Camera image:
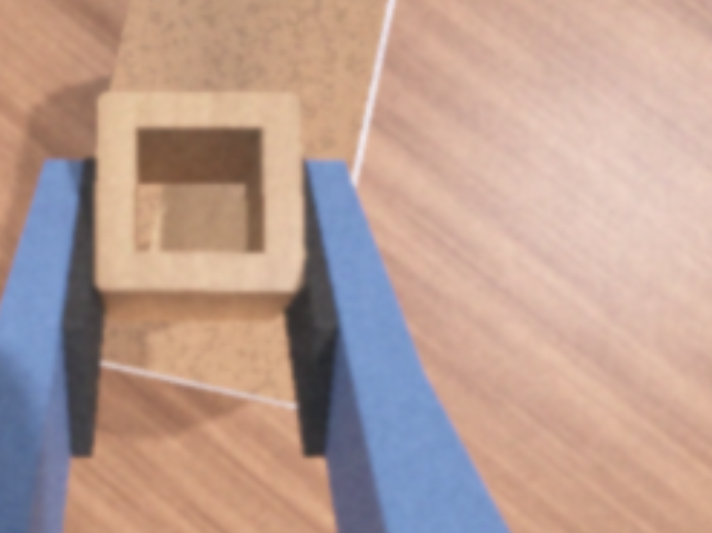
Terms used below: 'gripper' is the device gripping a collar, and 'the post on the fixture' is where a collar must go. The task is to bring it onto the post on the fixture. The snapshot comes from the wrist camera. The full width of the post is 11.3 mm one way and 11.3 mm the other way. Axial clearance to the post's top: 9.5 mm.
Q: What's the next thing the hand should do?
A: Tilt the collar's upper end 6 degrees left and 8 degrees down in the image, pivoting on its leading end. Turn it 13 degrees clockwise, as seen from its upper end. Move the collar 1.2 mm up in the image. Then slide it straight on.
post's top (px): (200, 233)
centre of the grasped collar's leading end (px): (192, 237)
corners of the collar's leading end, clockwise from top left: (108, 154), (275, 155), (279, 321), (106, 321)
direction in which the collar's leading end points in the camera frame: [-0.02, 0.21, 0.98]
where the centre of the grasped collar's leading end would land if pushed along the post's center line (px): (197, 243)
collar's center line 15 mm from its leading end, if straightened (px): (182, 224)
